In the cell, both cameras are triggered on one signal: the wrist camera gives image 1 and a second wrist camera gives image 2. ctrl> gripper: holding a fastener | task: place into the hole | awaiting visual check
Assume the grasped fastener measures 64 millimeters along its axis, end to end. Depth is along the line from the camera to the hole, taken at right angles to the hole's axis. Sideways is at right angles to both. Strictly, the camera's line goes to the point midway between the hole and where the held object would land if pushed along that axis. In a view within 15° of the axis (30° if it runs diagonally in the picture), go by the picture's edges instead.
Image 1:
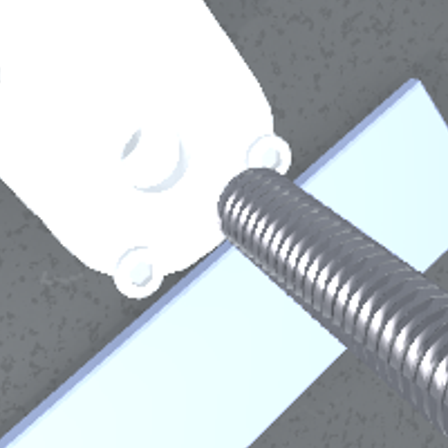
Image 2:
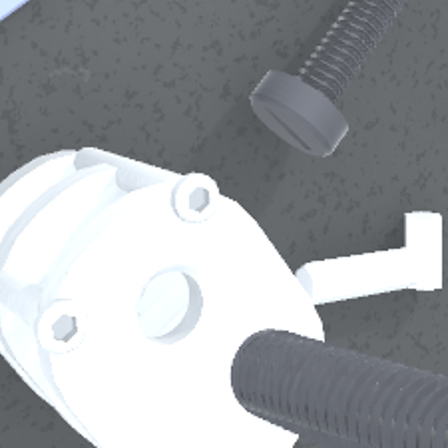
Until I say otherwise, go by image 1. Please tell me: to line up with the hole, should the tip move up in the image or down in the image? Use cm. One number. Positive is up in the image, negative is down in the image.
-0.09
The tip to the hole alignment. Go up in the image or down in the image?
down
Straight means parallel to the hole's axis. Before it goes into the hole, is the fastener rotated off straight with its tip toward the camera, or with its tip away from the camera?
It's rotated with its tip toward the camera.
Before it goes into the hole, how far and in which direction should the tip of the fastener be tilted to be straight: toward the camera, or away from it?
6° away from the camera
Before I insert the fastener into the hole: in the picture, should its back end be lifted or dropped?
Lifted
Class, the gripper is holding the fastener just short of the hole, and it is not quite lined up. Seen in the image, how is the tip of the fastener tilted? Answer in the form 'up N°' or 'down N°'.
up 5°
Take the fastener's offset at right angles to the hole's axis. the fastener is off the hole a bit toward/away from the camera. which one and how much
away, 1.4 mm
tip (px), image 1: (251, 204)
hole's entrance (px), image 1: (159, 159)
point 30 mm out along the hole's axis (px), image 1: (244, 209)
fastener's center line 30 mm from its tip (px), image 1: (393, 317)
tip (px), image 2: (266, 371)
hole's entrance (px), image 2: (174, 310)
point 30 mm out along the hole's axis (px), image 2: (286, 372)
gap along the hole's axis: 2.83 cm
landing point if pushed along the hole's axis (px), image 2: (163, 312)
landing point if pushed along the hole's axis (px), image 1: (170, 158)
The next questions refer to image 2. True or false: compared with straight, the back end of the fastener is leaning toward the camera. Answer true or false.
true
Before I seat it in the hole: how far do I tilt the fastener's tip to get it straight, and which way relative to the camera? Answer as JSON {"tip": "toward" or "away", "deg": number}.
{"tip": "toward", "deg": 6}
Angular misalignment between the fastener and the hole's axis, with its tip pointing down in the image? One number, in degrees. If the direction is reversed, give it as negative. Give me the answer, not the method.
5
